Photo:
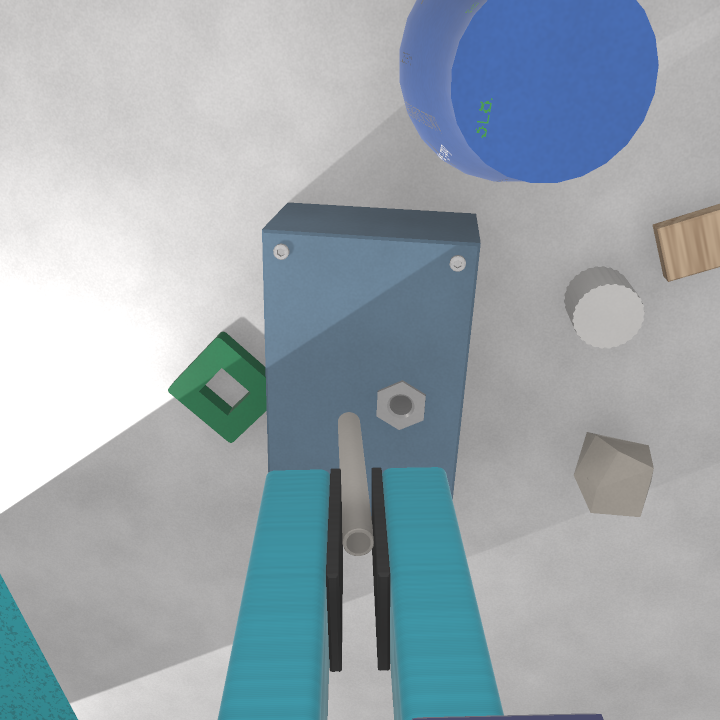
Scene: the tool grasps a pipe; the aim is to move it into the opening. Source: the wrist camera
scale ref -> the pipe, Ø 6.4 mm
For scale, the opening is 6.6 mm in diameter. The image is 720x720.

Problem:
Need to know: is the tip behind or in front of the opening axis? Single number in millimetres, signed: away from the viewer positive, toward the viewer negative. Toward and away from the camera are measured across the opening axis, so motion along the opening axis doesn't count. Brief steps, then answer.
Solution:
Tip at [348, 422], opening at [400, 406]
Gap along the axis ≈ 7.6 mm
Pushed straight in, it lands at [352, 409]
Its miss has a component of 12.5 px away from the viewer
Scale that way ≈ 2.98 px/mm
Offset = 12.5 / 2.98 = 4.2 mm
=> +4.2

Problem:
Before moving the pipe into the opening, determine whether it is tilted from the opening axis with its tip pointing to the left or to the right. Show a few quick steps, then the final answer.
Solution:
Tip at [348, 422]
50 mm back along its center line: [356, 512]
If it were straight, that would be at [320, 535]
The difference has a component of 31.2 px to the right
At about 4.56 px/mm, that's 31.2 / 4.56 = 6.8 mm
Its rear end leans asin(6.8 / 50) = 8° that way, so its tip points to the left
=> Left

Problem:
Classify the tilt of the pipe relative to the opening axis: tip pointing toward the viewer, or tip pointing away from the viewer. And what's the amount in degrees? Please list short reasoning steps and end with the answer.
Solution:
Tip at [348, 422]
50 mm back along its center line: [356, 512]
If it were straight, that would be at [320, 535]
The difference has a component of 26.9 px toward the viewer
At about 3.65 px/mm, that's 26.9 / 3.65 = 7.4 mm
Its rear end leans asin(7.4 / 50) = 9° that way, so its tip points away from the viewer
=> Away, 9°

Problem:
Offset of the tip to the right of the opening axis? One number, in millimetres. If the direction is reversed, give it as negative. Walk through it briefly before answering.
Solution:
Tip at [348, 422], opening at [400, 406]
Gap along the axis ≈ 7.6 mm
Pushed straight in, it lands at [352, 409]
Its miss has a component of 47.0 px to the left
Scale that way ≈ 3.41 px/mm
Offset = 47.0 / 3.41 = 13.8 mm
=> -13.8

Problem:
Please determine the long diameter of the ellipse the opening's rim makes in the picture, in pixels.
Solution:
23 px

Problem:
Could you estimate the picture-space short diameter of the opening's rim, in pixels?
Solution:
20 px

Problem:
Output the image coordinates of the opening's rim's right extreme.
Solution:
[411, 408]

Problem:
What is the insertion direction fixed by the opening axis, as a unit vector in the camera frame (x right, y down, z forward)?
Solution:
[0.11, -0.42, 0.90]

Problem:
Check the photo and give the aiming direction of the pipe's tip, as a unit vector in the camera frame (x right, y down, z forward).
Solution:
[-0.05, -0.30, 0.95]
